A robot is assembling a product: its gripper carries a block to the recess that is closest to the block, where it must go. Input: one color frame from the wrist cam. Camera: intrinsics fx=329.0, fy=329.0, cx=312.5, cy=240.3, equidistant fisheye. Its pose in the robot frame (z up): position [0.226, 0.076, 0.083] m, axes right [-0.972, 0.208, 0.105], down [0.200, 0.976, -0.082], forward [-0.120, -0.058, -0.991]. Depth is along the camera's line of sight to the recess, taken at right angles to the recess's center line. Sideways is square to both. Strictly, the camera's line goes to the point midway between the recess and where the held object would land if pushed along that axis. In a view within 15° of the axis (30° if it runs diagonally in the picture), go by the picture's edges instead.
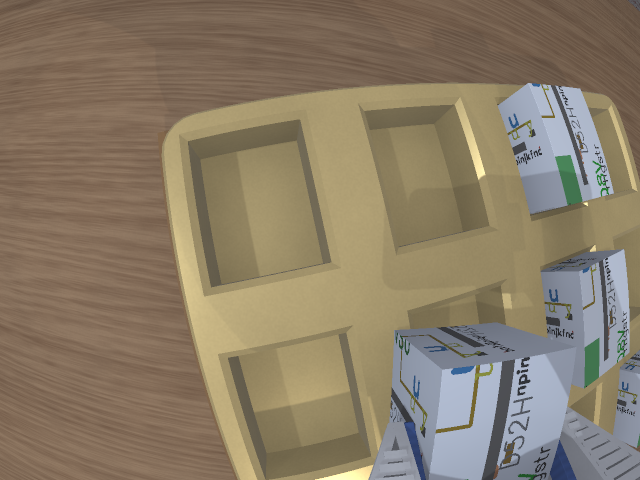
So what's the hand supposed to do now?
Tilt the block's rear end 4° toward the top of the picture and 5° further from the camera, pivoting on its leading end. Turn it 12° anticlockwise, as seen from its rear end. Move the block 12.0 mm toward the top of the picture and 6.1 mm further from the camera. Then slide it straight in.
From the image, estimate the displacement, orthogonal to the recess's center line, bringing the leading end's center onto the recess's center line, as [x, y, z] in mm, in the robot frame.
[-12.8, -4.2, 0.0]
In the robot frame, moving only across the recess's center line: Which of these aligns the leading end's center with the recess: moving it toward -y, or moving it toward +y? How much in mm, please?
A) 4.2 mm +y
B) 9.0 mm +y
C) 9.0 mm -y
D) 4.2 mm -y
D
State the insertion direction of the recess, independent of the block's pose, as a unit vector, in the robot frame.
[0.00, 0.00, -1.00]
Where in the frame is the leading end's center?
(443, 394)
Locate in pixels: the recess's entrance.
(471, 364)
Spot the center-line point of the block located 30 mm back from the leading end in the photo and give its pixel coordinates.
(491, 441)
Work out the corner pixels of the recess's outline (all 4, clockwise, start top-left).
(414, 315), (504, 285), (514, 401), (432, 439)
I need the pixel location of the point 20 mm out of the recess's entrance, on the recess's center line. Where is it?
(511, 382)
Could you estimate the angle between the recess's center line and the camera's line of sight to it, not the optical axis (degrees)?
38°
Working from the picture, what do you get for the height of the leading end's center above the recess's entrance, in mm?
3.6 mm
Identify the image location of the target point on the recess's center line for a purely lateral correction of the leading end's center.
(478, 367)
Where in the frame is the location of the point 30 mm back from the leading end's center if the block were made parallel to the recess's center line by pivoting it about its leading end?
(503, 436)
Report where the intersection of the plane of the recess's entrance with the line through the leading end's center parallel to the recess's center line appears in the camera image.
(438, 390)
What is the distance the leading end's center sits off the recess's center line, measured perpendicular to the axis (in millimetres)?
13.4 mm
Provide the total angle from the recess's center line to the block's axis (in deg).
6°
